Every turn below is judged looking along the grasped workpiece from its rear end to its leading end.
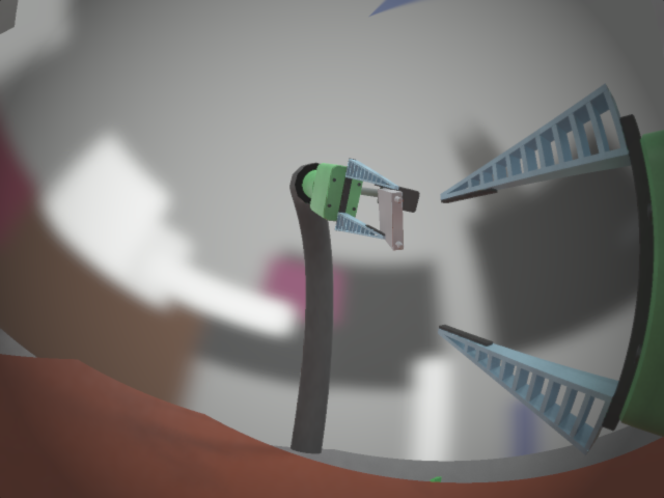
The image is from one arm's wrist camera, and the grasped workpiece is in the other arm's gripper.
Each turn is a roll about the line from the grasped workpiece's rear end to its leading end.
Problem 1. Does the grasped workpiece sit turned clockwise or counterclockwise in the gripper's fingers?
Clockwise
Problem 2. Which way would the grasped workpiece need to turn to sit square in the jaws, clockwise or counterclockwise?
Counterclockwise
